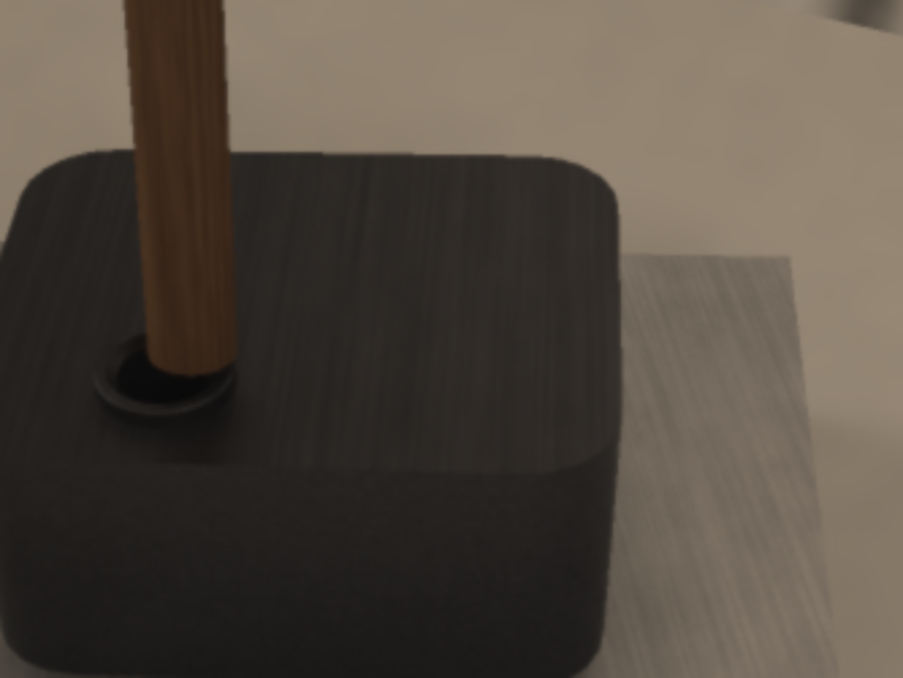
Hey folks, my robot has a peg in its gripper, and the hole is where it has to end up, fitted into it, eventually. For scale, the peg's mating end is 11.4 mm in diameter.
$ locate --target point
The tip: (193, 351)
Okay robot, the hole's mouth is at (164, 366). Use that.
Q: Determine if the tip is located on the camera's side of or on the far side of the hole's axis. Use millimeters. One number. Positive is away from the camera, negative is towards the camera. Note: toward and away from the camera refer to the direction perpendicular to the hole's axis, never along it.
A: -1

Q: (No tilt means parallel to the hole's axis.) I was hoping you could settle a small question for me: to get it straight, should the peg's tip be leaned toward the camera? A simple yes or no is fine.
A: No

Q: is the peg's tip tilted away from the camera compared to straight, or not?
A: no

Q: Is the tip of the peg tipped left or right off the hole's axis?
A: Left

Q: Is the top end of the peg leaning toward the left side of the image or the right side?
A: Right side
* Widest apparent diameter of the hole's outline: 98 px
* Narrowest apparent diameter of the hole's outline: 61 px
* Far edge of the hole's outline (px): (160, 336)
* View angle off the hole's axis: 51.6°
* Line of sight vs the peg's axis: 59.2°
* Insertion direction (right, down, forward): [0.04, 0.70, 0.72]
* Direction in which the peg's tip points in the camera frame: [0.01, 0.78, 0.62]
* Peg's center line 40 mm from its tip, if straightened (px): (162, 74)
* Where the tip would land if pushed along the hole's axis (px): (194, 366)
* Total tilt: 7.8°
